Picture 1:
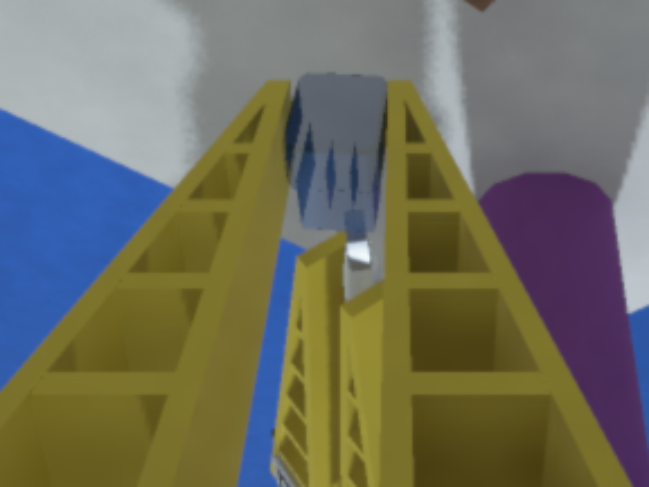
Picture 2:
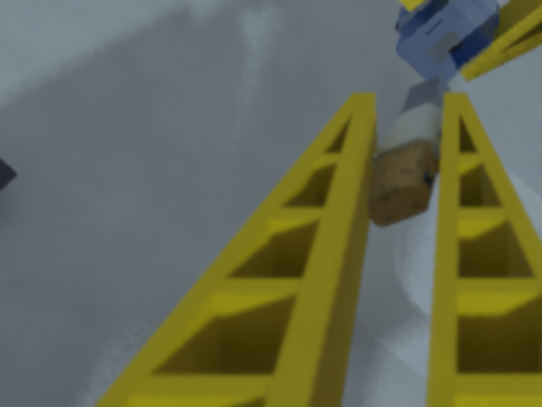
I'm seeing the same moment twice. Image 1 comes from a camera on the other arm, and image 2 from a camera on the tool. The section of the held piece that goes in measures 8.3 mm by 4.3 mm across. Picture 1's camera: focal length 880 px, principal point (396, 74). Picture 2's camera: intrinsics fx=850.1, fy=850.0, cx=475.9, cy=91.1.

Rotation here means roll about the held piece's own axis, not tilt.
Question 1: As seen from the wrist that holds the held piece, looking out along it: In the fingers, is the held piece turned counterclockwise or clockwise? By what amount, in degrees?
counterclockwise, 31°
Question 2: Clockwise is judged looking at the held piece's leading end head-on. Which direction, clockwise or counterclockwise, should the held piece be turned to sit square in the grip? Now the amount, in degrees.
counterclockwise, 31°
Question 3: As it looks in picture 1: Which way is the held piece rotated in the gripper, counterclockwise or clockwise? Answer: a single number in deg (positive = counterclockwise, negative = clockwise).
-31
